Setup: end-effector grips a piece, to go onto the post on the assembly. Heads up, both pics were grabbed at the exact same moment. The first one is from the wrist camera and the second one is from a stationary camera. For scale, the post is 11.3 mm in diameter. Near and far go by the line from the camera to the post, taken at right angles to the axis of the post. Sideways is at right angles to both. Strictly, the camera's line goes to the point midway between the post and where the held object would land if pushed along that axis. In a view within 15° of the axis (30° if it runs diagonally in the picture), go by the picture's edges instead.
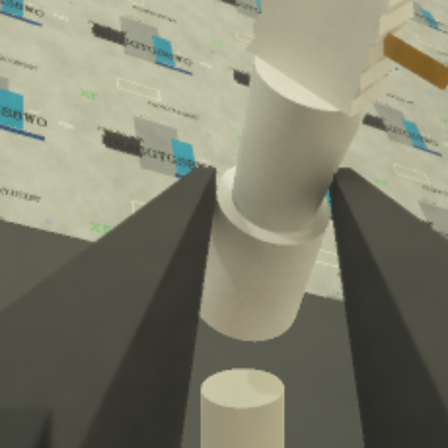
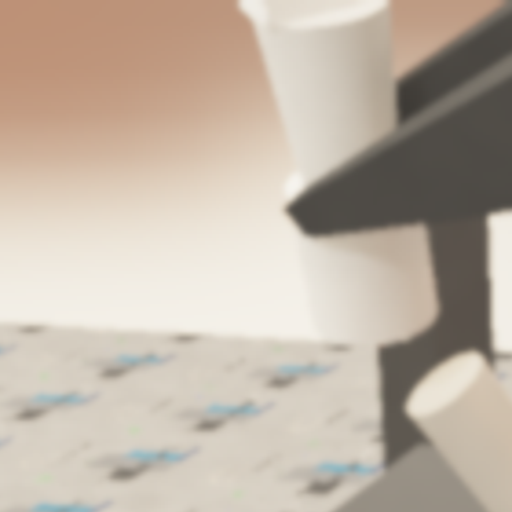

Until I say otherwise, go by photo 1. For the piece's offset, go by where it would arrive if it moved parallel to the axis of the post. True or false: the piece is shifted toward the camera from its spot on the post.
False
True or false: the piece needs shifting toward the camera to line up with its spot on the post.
True
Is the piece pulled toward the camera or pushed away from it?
pushed
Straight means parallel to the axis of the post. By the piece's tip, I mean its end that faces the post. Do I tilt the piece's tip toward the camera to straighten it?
Yes.
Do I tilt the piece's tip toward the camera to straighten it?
Yes.
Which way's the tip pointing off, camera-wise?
Away from the camera.
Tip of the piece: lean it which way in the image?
Right
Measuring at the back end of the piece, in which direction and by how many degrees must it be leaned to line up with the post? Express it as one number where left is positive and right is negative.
+13°
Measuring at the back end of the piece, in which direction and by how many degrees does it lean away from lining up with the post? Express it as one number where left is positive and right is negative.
-13°
